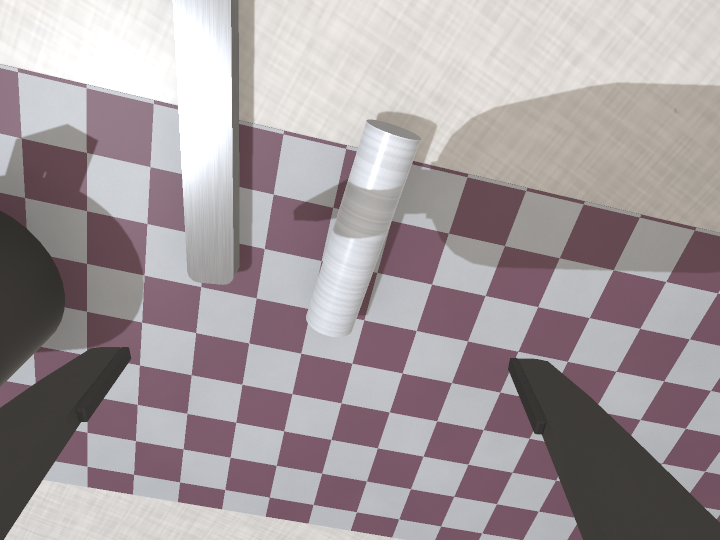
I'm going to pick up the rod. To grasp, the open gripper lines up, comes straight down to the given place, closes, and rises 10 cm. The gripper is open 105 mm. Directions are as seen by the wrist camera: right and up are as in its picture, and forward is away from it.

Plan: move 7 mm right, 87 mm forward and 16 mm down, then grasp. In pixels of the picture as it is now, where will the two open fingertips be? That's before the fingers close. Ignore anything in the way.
(234, 355) and (468, 362)

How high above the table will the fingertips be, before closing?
17 mm

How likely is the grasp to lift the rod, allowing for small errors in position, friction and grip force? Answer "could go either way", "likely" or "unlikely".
unlikely
